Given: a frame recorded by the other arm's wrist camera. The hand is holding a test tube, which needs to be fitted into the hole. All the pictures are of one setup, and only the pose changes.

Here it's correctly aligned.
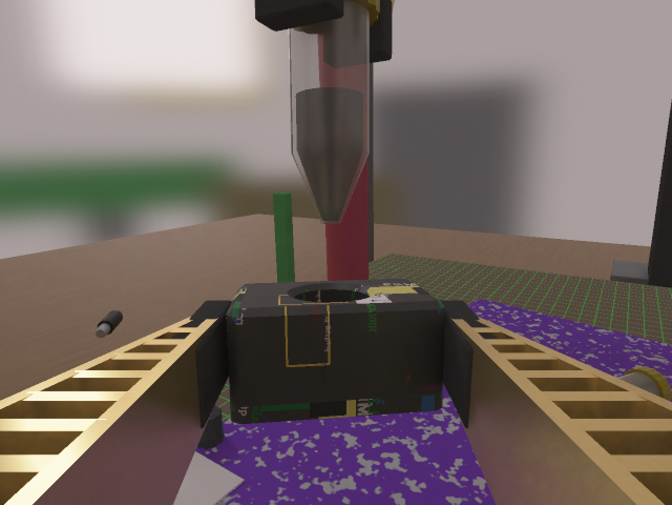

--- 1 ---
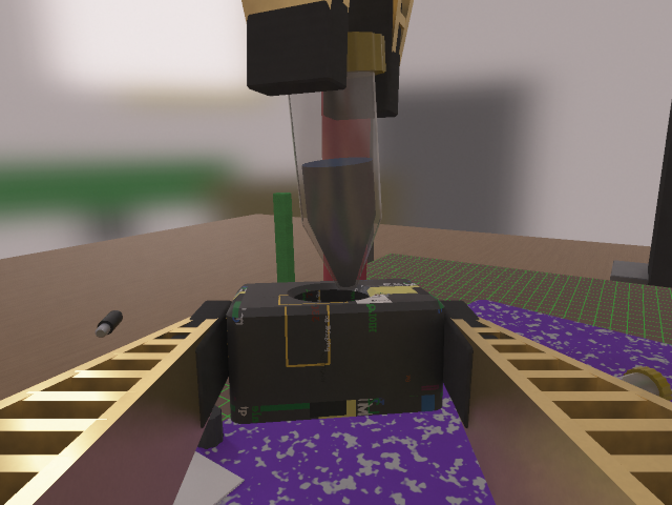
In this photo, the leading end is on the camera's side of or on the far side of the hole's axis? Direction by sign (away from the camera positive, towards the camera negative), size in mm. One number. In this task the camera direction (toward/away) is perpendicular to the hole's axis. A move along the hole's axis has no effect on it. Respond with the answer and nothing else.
-2
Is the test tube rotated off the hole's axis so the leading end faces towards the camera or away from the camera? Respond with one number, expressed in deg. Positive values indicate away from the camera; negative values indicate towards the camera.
11
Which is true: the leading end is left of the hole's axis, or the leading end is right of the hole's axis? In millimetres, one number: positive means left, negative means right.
-5
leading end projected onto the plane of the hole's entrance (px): (347, 293)
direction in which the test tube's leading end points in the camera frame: [0.08, 0.95, 0.30]

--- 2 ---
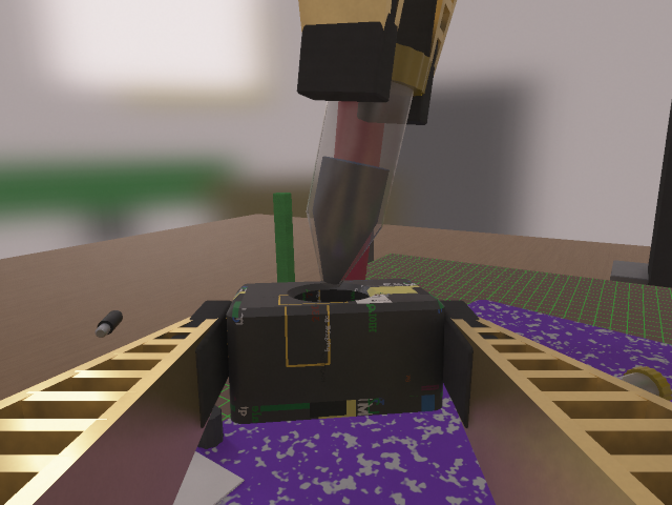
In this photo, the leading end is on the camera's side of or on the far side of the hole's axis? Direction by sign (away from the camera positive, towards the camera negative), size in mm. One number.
0
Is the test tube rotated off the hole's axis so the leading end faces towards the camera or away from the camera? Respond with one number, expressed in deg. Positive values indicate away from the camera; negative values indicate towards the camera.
7
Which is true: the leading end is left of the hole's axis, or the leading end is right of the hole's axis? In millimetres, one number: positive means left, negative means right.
0
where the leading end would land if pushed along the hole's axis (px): (330, 291)
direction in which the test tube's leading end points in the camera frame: [-0.20, 0.95, 0.23]

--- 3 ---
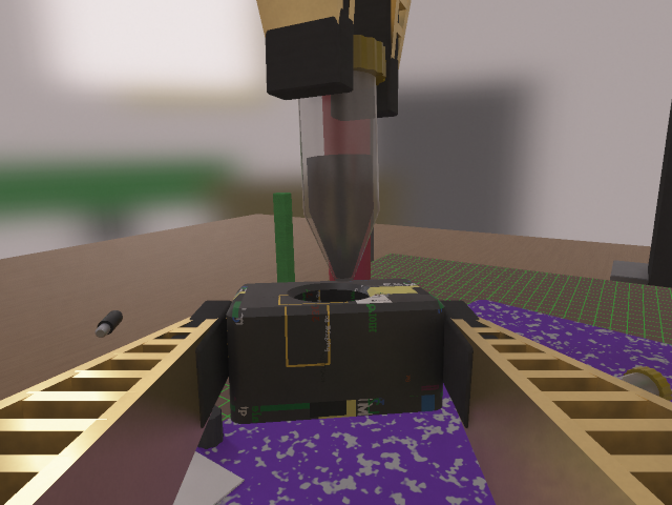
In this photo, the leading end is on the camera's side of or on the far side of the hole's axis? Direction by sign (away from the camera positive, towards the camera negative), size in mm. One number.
1
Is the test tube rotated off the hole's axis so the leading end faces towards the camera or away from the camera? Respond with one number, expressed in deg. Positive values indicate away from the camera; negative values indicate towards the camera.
0
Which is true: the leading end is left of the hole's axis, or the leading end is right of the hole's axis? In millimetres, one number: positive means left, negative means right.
-4
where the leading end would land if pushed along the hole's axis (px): (344, 290)
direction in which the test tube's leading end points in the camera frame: [0.04, 0.99, 0.13]
